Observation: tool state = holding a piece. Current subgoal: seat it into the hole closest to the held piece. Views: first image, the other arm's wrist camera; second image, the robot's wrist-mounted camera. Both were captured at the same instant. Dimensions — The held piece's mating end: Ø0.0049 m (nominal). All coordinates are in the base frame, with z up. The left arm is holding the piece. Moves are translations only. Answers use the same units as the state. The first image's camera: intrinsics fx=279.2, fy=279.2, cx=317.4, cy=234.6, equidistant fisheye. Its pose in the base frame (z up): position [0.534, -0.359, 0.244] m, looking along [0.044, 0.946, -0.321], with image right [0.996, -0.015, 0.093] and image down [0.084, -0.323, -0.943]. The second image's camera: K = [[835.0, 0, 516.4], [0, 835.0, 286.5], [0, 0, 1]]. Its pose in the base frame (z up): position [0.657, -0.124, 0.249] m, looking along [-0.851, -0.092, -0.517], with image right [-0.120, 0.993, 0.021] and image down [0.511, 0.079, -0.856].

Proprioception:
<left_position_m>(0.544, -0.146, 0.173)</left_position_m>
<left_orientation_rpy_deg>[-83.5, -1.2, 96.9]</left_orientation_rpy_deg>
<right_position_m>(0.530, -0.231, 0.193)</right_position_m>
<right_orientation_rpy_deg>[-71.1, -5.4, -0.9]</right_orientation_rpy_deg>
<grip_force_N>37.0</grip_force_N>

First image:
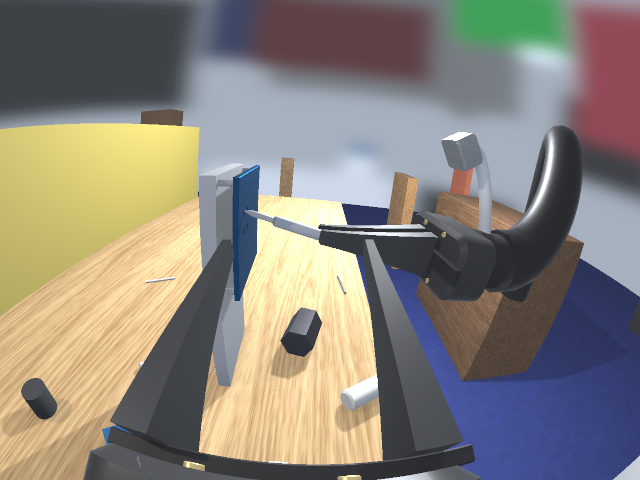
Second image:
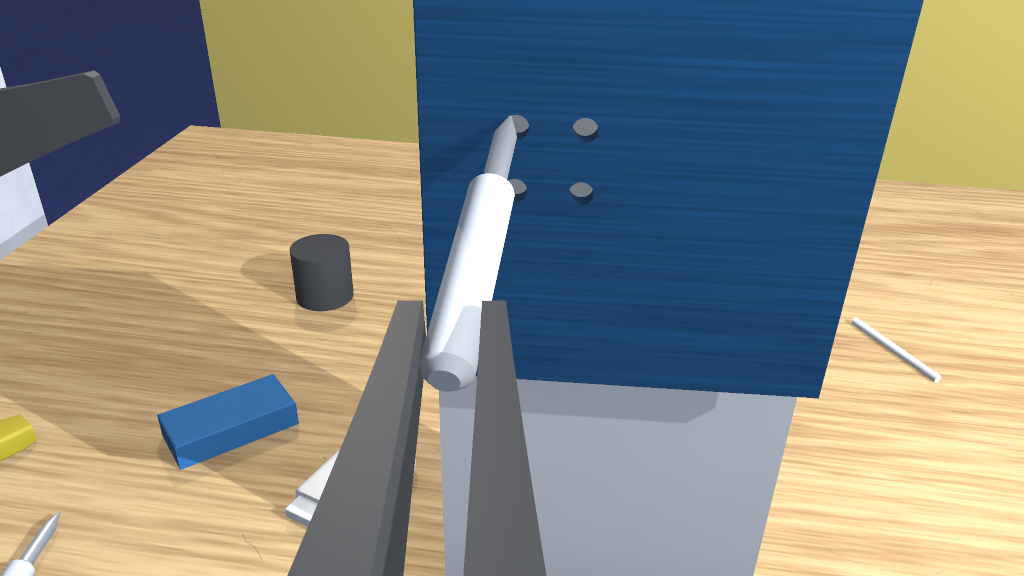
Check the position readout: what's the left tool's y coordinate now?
-0.146 m
